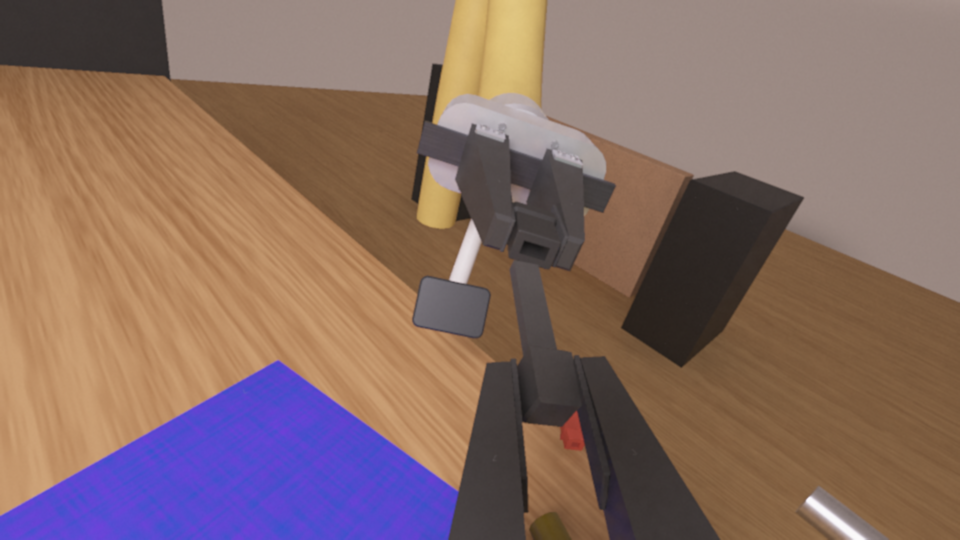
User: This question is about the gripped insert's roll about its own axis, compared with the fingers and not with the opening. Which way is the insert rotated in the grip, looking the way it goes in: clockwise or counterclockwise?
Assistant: clockwise
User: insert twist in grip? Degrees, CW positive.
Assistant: +22°
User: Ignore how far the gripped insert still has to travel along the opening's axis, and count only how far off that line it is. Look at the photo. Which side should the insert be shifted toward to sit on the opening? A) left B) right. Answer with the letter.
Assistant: B
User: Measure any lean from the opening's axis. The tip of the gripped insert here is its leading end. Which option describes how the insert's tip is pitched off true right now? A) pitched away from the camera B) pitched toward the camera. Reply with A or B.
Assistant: B
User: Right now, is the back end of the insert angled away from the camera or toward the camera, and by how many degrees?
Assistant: Away from the camera, 17 degrees
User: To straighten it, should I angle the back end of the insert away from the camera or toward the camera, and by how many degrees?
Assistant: Toward the camera, 17 degrees
